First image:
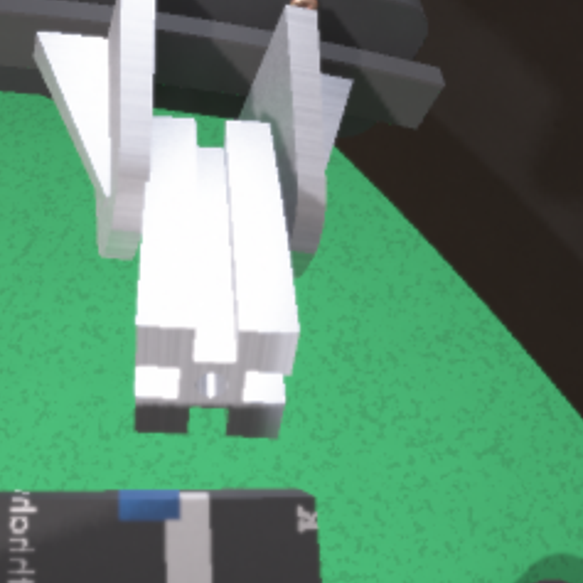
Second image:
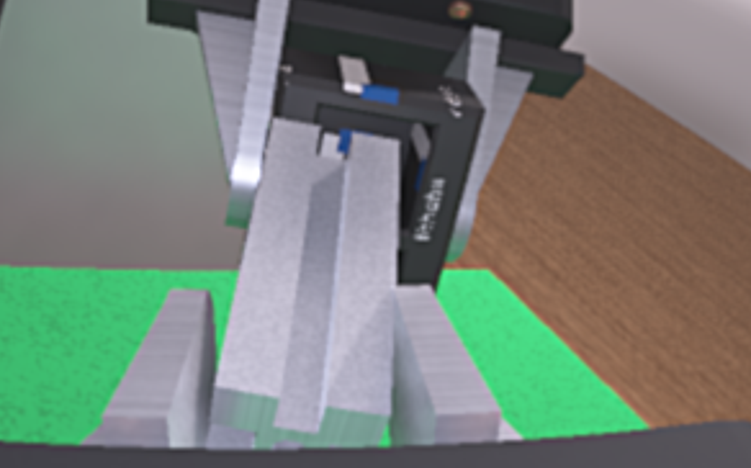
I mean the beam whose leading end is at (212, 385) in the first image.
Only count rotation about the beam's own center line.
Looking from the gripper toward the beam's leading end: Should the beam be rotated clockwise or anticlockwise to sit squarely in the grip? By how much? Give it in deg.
9° anticlockwise
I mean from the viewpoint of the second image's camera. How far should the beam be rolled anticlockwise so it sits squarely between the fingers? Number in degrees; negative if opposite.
9
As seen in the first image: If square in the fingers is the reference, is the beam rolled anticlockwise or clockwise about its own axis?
anticlockwise
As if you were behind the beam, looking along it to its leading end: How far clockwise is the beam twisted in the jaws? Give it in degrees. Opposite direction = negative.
9
